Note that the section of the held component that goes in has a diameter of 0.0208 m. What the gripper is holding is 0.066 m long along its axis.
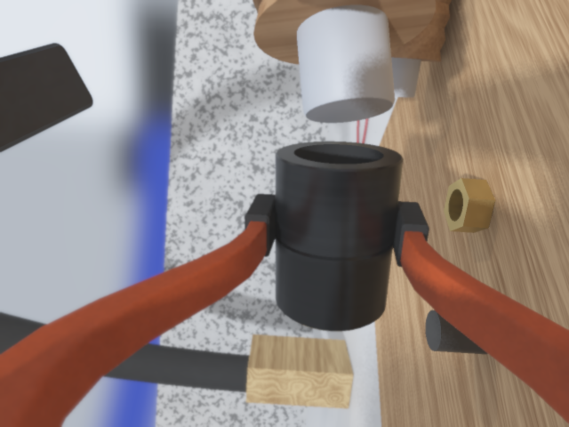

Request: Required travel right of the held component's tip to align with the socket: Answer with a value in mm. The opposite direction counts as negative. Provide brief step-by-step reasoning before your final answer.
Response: Tip at [348, 111], socket at [338, 153]
Gap along the axis ≈ 9.6 mm
Pushed straight in, it lands at [345, 153]
Its miss has a component of 7.7 px right
Scale that way ≈ 4.24 px/mm
Offset = 7.7 / 4.24 = 1.8 mm
Answer: -1.8
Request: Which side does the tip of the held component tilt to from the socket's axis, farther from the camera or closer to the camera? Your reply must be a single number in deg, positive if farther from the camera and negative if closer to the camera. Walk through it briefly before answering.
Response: If it were straight, the held component would be seen about 83° from end-on
It's seen about 105° from end-on
Its rear end leans 105 - 83 = 22° farther from the camera, so its tip points closer to the camera
Answer: -22
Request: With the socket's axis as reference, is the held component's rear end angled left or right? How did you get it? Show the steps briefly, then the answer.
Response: Tip at [348, 111]
20 mm back along its center line: [341, 25]
If it were straight, that would be at [354, 14]
The difference has a component of 13.1 px left
At about 4.57 px/mm, that's 13.1 / 4.57 = 2.9 mm
Its rear end leans asin(2.9 / 20) = 8° that way, so its tip points right
Answer: left
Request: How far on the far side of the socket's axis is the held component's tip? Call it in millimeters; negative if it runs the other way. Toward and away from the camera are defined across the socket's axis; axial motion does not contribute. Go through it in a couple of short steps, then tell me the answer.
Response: Tip at [348, 111], socket at [338, 153]
Gap along the axis ≈ 9.6 mm
Pushed straight in, it lands at [345, 153]
Its miss has a component of 0.5 px farther from the camera
Scale that way ≈ 0.92 px/mm
Offset = 0.5 / 0.92 = 0.5 mm
Answer: 0.5
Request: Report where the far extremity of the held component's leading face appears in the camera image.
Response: [349, 121]
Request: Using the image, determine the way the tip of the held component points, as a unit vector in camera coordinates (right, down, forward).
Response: [0.08, 1.00, -0.03]
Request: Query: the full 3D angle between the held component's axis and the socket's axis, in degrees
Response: 23
